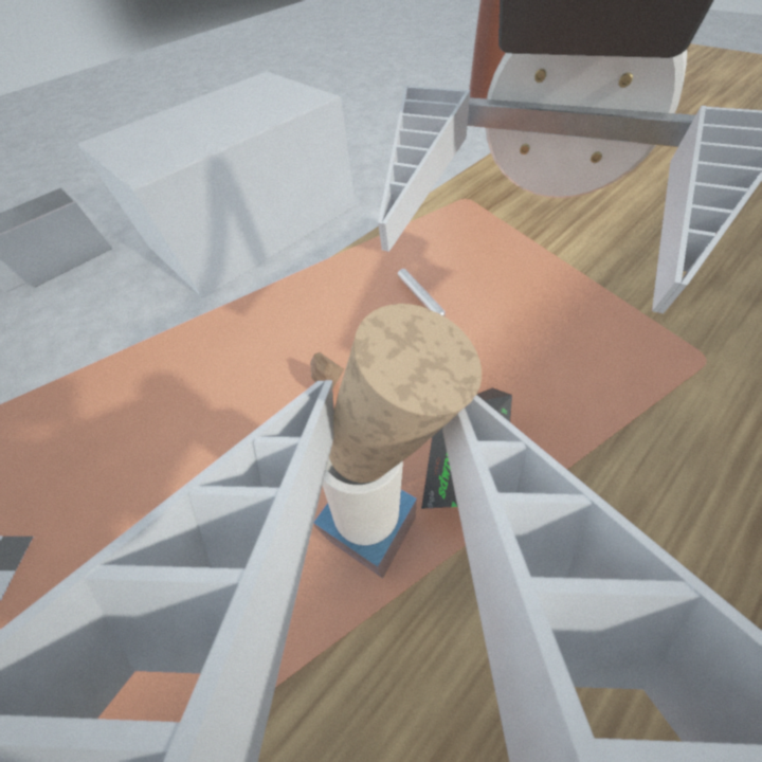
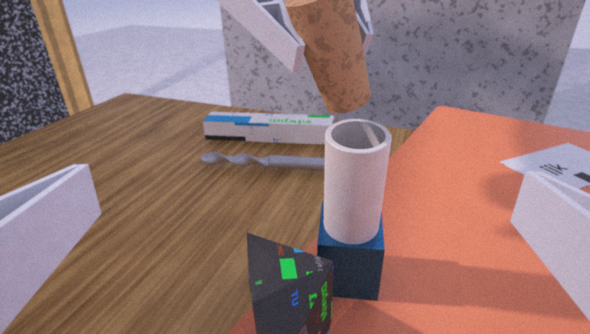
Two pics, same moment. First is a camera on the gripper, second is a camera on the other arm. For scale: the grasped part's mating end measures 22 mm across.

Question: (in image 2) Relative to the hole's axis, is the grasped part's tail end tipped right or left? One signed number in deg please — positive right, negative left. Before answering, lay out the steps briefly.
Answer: Leading end at (348, 100)
30 mm back along its center line: (327, 30)
If it were straight, that would be at (352, 25)
The difference has a component of 24.5 px left
At about 2.74 px/mm, that's 24.5 / 2.74 = 8.9 mm
Its tail end leans asin(8.9 / 30) = 17° that way, so its leading end points right
Final answer: -17
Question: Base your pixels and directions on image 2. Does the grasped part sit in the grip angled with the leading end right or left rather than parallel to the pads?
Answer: right
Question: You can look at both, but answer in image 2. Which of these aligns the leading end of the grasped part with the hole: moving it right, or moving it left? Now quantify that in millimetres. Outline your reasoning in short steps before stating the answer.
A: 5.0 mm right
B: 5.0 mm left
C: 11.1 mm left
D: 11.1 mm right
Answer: Leading end at (348, 100), hole at (358, 134)
Gap along the axis ≈ 13.2 mm
Pushed straight in, it lands at (346, 128)
Its miss has a component of 11.9 px left
Scale that way ≈ 2.36 px/mm
Offset = 11.9 / 2.36 = 5.0 mm
Final answer: A
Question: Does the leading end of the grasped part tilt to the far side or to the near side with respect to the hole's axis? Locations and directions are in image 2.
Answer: far side
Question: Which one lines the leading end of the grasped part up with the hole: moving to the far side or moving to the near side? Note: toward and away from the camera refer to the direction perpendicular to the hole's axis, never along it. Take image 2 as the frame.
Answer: near side
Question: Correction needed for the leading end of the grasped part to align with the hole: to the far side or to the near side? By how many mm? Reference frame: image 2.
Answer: 4.5 mm to the near side
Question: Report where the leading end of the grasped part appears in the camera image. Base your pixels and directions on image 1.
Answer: (361, 448)
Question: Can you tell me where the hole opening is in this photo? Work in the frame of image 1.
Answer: (359, 450)
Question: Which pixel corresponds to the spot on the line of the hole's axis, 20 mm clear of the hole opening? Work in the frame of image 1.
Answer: (354, 413)
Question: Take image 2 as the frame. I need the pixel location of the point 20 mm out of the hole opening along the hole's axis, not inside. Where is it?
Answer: (361, 90)
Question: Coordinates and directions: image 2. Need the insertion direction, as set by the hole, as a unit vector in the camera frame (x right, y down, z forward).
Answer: [0.03, 0.81, 0.59]
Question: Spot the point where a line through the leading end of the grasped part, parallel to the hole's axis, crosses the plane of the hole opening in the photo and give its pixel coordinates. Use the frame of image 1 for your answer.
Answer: (363, 469)
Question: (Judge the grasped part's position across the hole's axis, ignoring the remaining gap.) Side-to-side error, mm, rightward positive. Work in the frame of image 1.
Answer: 0.8 mm
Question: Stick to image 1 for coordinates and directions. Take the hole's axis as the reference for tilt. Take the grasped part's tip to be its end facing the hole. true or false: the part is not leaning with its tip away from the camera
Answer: false
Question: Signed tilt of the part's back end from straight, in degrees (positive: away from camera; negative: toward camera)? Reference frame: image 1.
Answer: -9°
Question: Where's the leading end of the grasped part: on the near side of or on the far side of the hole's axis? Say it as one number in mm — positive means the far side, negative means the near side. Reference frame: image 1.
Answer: -6.7
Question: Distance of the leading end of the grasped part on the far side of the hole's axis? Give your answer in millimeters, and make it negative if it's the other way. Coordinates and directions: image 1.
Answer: -6.7
